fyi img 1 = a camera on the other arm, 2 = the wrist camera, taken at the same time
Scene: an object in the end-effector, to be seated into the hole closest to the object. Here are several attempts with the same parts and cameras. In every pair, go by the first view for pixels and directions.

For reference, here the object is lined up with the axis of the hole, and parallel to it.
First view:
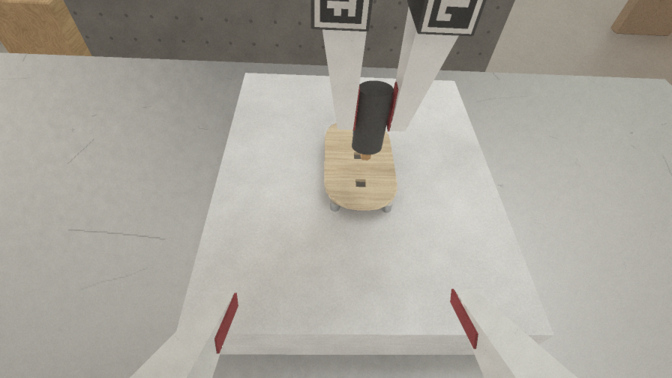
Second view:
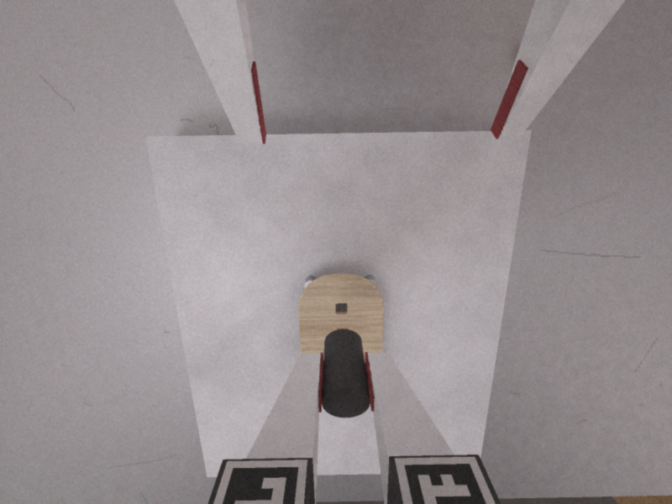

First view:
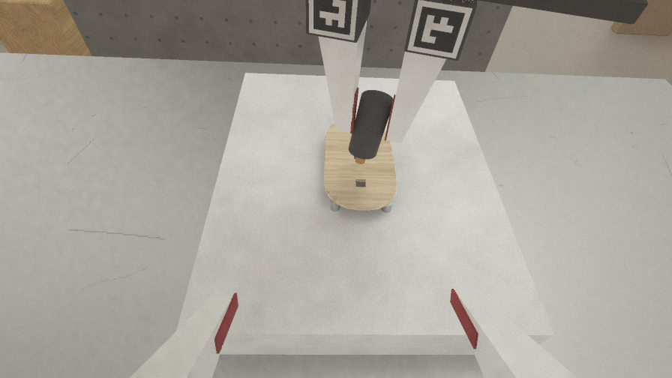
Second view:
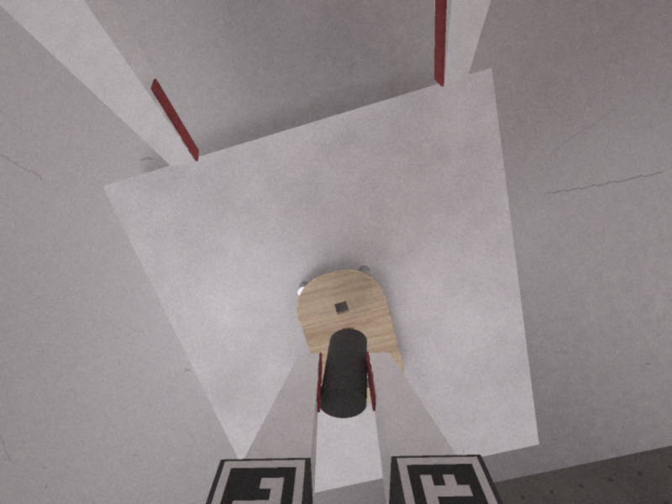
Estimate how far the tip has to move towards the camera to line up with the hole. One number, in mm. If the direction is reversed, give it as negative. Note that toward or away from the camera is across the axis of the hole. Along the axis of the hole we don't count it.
+4.0
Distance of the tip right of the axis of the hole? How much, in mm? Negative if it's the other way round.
-2.3
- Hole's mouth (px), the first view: (360,183)
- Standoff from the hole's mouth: 10.5 mm

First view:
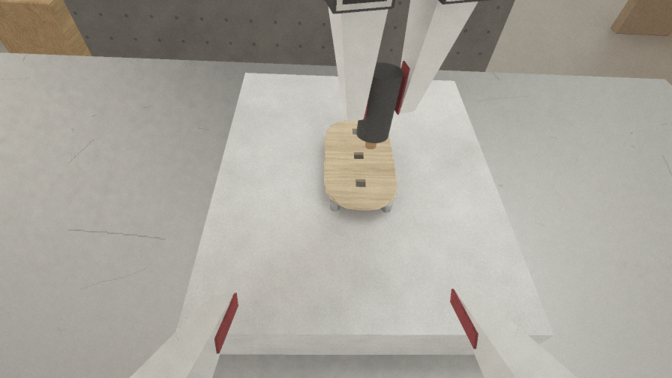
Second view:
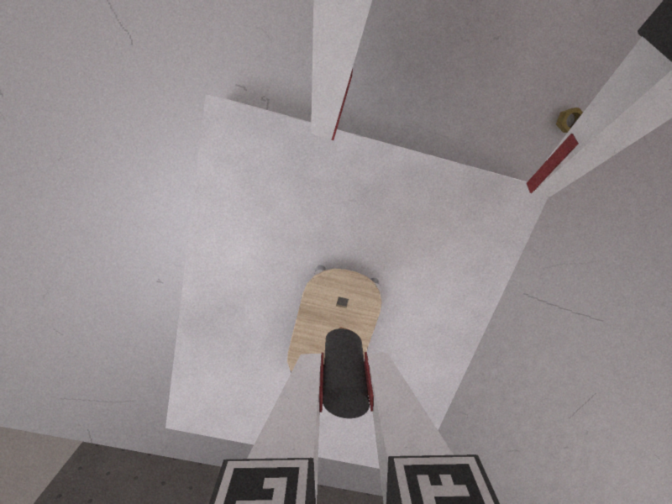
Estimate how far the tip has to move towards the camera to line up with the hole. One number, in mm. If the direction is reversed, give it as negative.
-2.6
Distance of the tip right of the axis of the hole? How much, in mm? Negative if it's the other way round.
+1.4
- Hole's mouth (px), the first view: (360,183)
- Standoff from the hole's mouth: 27.2 mm

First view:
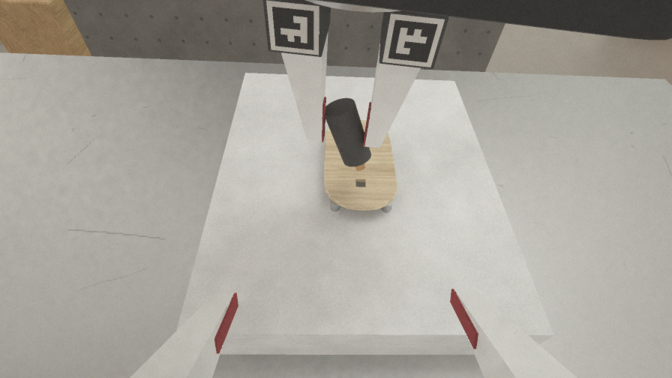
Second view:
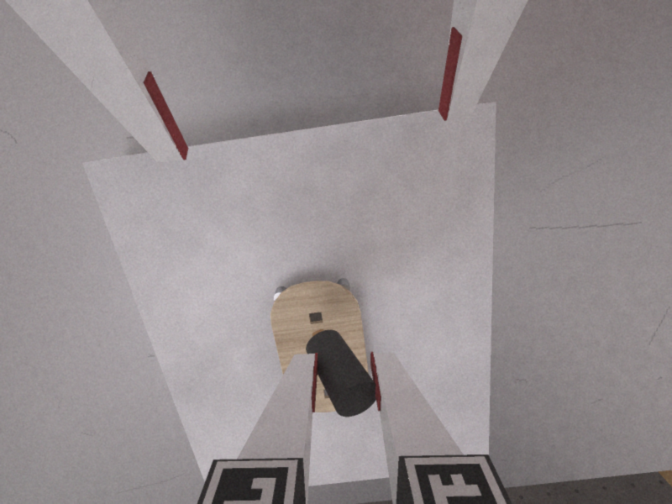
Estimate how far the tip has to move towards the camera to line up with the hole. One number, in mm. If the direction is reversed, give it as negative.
+0.6
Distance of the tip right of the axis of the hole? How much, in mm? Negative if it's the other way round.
-1.0
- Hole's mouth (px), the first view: (360,183)
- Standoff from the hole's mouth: 9.7 mm

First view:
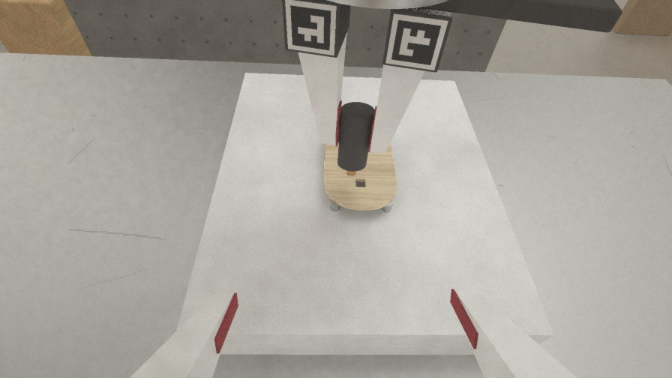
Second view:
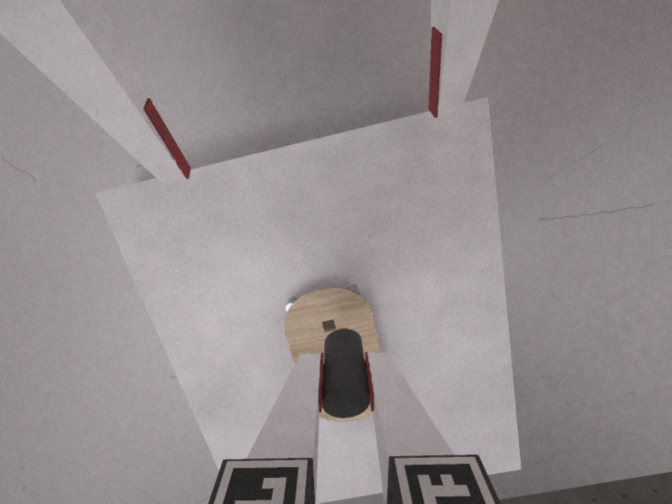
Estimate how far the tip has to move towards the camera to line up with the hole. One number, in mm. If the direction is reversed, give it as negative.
-2.2
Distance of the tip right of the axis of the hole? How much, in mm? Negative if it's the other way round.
-5.5
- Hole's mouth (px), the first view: (360,183)
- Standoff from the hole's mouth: 7.9 mm

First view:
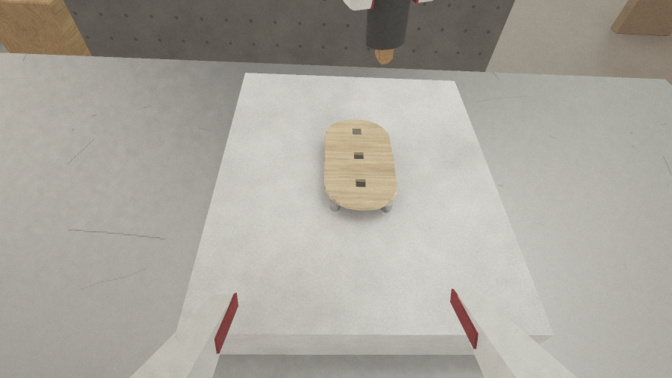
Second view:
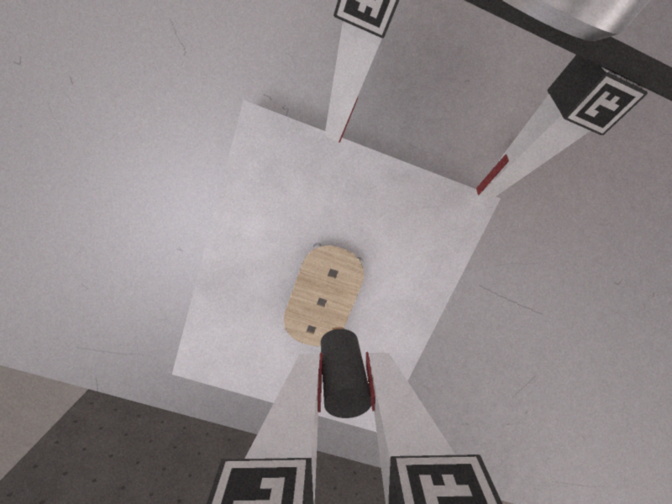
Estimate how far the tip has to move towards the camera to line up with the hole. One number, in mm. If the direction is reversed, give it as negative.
-4.7
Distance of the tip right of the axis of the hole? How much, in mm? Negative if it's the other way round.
+1.0
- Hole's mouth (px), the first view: (360,183)
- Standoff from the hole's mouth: 68.9 mm
